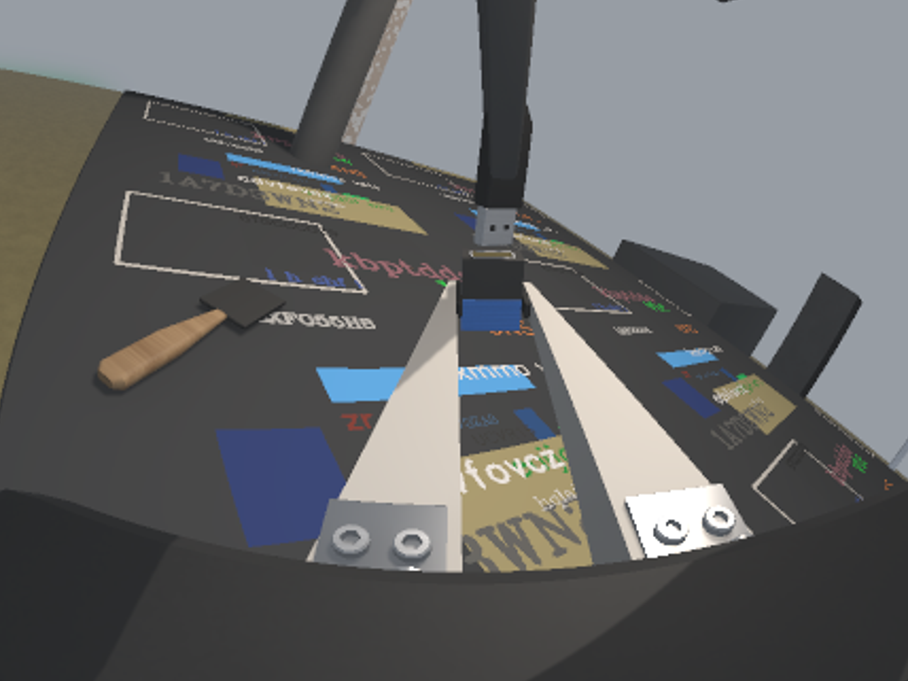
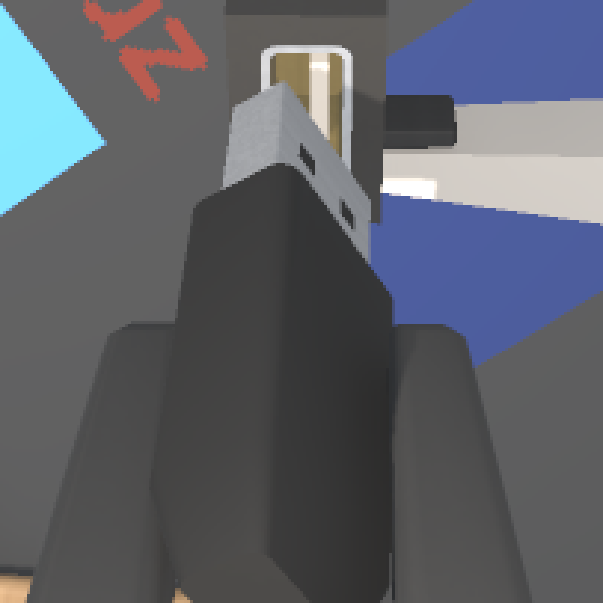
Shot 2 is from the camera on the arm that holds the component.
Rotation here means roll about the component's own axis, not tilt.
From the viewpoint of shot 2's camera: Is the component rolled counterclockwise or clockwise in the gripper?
counterclockwise

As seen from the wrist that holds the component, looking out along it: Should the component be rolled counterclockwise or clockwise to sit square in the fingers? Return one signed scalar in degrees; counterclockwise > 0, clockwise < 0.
-32
